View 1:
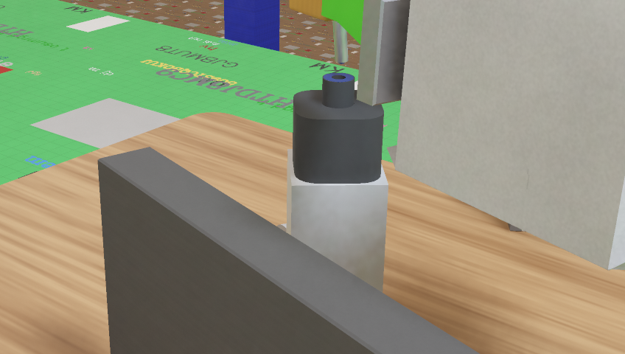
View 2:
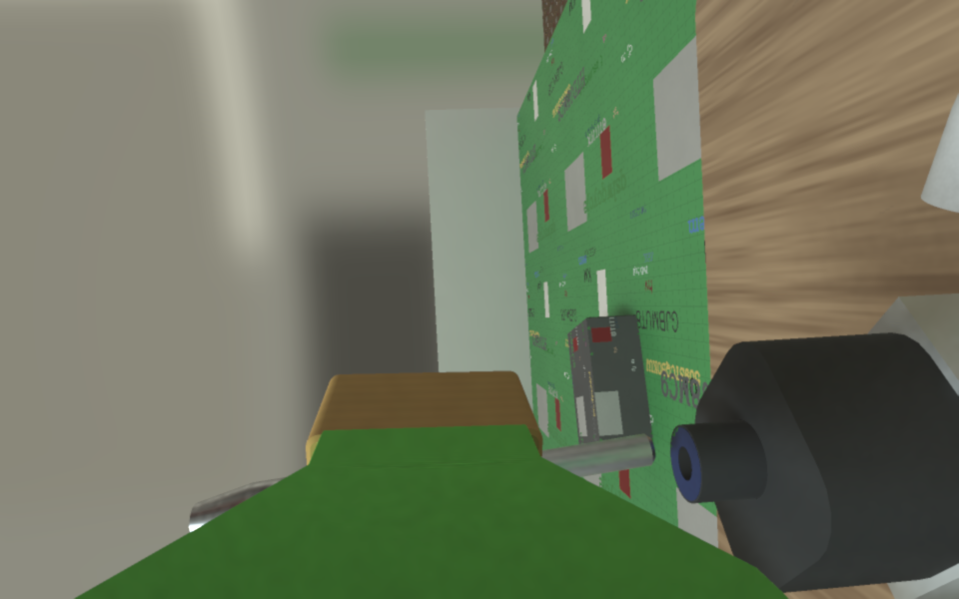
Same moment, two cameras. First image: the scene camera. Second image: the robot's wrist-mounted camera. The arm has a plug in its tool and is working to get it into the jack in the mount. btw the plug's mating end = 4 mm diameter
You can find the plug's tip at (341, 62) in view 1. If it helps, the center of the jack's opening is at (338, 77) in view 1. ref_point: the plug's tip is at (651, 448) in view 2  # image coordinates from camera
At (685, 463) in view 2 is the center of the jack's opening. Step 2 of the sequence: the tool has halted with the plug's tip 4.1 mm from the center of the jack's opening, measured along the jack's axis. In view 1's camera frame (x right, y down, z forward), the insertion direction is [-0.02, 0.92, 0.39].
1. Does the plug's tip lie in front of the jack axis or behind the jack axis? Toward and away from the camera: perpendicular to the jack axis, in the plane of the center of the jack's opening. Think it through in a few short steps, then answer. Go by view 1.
View 1: tip at (341, 62), jack at (338, 77)
View 2: tip at (651, 448), jack at (685, 463)
Let g be the gap along the axis, d the offset away from view 1's camera, and s the offset to the right in view 1
s ≈ 0.8 mm
In view 1 it looks 4.5 mm out along the axis: 0.95 g + 0.3 d = 4.5
In view 2 it looks -2.1 mm across the axis (down is positive): -0.95 d - 0.31 s = -2.1
Solving: g = 4.1 mm, d = 1.9 mm
Answer: behind
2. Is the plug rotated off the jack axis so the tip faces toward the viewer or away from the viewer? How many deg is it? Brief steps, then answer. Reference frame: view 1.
If it were straight, the plug would be seen about 73° from end-on
It's seen about 70° from end-on
Its back end leans 73 - 70 = 3° toward the viewer, so its tip points away from the viewer
Answer: 3° away
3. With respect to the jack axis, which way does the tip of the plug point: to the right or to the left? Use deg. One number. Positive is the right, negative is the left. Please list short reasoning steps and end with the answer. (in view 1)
Tip at (341, 62)
10 mm back along its center line: (340, 30)
If it were straight, that would be at (342, 29)
The difference has a component of 2.8 px to the left
At about 3.39 px/mm, that's 2.8 / 3.39 = 0.8 mm
Its back end leans asin(0.8 / 10) = 5° that way, so its tip points to the right
Answer: +5
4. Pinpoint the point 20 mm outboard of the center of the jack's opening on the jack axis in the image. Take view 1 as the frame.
(340, 11)
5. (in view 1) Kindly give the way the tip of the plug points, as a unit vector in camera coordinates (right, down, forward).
[0.06, 0.89, 0.45]
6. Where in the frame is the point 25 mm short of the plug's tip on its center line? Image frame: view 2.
(458, 480)
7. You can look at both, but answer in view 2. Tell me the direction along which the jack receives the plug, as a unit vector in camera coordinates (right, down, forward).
[1.00, -0.05, 0.08]
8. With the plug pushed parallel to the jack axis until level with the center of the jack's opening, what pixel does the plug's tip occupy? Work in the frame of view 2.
(682, 446)
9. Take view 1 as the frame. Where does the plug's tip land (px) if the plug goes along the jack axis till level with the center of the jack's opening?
(341, 75)
